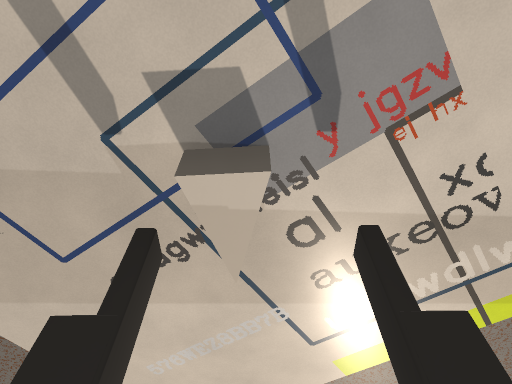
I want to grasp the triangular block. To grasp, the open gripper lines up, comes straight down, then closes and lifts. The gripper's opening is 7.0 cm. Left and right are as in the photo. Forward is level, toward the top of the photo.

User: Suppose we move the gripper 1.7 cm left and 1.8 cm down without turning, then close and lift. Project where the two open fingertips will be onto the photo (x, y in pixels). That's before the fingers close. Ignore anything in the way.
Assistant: (128, 213) and (302, 211)

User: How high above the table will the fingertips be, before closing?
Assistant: 0.9 cm

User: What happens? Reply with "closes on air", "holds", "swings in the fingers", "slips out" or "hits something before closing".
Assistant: holds

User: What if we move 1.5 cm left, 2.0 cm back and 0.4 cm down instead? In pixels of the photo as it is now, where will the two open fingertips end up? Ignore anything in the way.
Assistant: (133, 273) and (308, 271)

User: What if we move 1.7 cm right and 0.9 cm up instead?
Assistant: (205, 261) and (414, 258)
